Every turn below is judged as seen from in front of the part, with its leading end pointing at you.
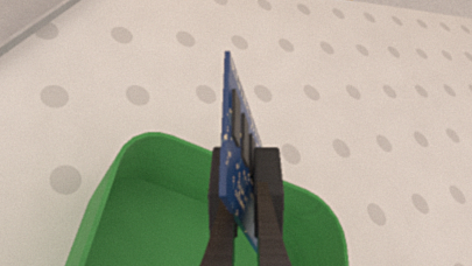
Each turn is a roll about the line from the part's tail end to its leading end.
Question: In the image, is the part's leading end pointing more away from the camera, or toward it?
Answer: away
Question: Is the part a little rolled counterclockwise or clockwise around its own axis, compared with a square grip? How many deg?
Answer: clockwise, 10 degrees
